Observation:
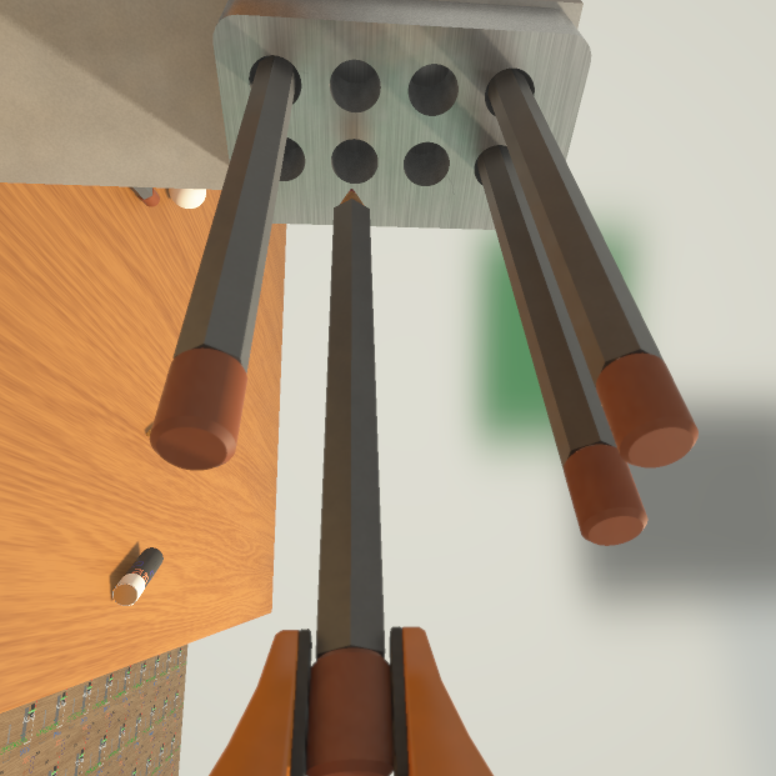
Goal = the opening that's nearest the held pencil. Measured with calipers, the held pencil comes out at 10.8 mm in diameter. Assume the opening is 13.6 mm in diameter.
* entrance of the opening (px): [354, 162]
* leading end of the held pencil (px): [351, 190]
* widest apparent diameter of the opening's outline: 47 px
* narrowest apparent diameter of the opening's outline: 44 px
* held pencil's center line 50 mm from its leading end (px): [351, 300]
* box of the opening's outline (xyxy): [331, 139, 378, 183]
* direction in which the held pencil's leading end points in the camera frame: [-0.06, -0.71, 0.70]
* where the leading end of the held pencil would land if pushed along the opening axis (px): [352, 170]
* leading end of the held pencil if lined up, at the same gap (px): [354, 182]
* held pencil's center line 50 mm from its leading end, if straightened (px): [351, 300]
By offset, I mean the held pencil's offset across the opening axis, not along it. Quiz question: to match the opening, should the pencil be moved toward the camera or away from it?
Toward it
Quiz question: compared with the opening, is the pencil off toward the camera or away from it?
Away from it
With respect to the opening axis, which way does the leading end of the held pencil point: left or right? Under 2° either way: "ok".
ok
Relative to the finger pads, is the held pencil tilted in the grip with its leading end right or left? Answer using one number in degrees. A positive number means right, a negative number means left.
-0.2
